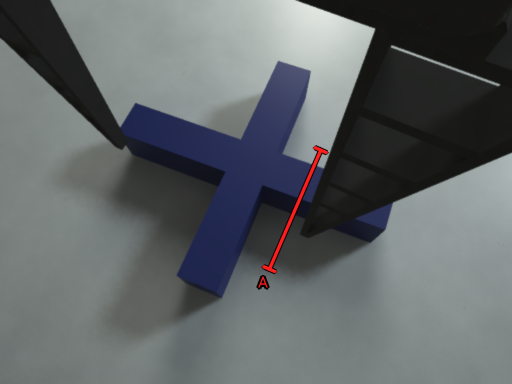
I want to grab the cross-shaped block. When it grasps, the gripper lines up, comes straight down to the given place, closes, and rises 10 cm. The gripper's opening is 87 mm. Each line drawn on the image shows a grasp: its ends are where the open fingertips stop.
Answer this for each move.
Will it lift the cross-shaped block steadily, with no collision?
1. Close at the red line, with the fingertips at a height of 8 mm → Yes
